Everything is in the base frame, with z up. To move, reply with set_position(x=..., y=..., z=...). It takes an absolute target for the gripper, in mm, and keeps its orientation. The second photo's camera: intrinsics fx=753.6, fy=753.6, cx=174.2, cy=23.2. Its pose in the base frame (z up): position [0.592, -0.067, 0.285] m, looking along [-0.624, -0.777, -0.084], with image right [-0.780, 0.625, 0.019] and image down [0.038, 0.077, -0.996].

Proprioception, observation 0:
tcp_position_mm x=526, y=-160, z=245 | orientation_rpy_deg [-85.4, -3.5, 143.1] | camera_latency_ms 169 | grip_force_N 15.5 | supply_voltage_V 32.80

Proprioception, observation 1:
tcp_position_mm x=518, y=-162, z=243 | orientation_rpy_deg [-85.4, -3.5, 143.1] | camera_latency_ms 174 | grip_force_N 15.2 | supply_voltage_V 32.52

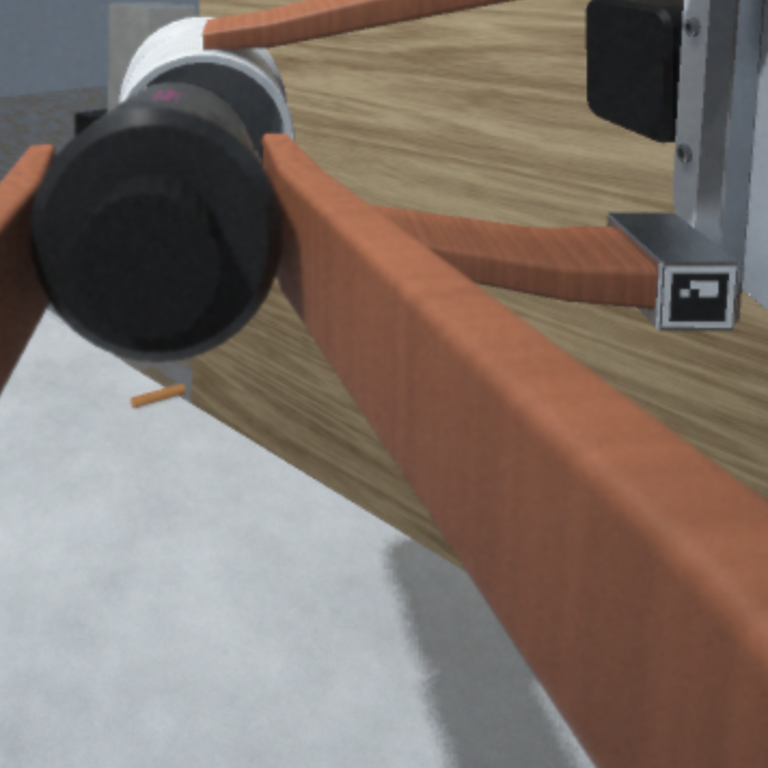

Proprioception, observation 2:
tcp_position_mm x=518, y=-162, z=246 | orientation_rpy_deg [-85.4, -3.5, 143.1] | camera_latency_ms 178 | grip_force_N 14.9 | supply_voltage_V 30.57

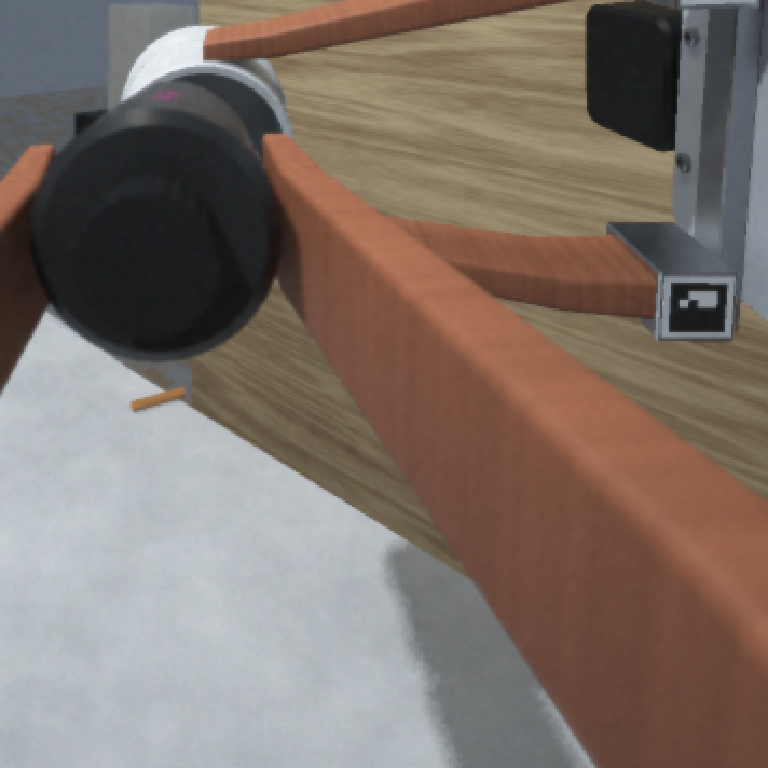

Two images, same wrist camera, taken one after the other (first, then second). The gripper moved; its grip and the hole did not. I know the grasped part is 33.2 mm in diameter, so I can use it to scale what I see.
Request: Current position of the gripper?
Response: x=518, y=-162, z=246

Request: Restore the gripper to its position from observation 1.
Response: set_position(x=518, y=-162, z=243)
